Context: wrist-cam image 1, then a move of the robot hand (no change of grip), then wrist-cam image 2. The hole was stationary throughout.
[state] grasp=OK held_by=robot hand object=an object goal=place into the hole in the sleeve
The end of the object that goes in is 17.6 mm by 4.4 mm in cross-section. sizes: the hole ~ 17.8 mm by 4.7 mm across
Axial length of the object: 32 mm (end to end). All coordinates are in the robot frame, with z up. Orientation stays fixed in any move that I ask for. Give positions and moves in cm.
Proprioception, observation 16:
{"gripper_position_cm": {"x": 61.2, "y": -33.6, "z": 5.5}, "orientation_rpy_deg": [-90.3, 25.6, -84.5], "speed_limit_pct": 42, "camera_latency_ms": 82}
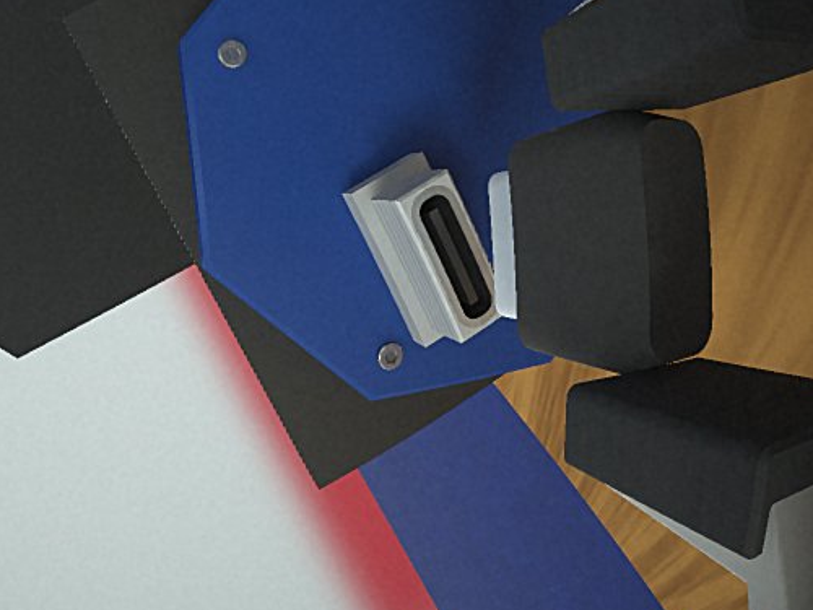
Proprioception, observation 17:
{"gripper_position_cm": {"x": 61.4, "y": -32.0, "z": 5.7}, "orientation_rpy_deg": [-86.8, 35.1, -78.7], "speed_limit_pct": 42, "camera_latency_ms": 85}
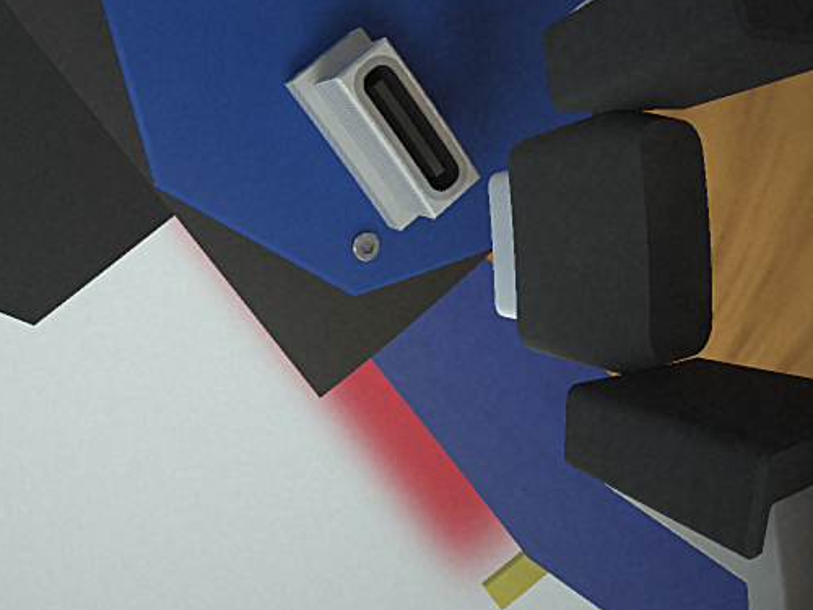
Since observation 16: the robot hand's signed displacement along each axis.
{"x": 0.2, "y": 1.6, "z": 0.2}
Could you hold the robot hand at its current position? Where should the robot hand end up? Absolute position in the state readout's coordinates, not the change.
{"x": 61.4, "y": -32.0, "z": 5.7}
